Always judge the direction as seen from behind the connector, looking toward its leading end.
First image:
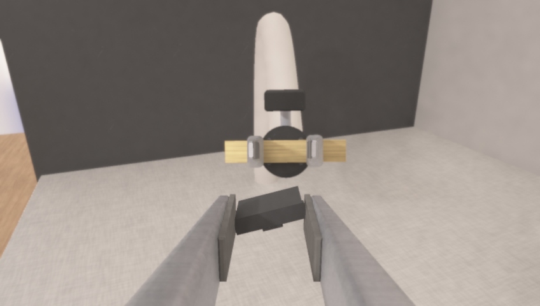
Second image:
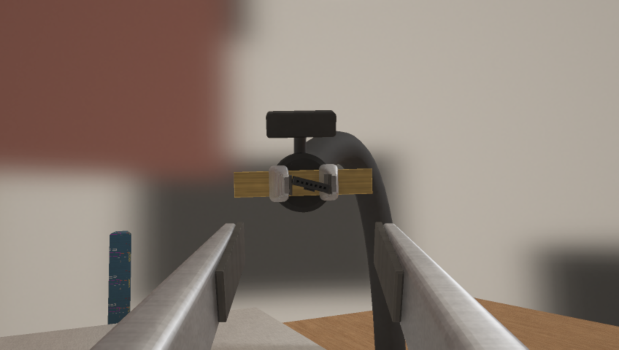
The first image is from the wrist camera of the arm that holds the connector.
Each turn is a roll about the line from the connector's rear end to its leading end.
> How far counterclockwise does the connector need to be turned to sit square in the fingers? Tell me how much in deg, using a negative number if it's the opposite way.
-15
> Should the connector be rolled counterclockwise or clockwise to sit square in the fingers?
clockwise
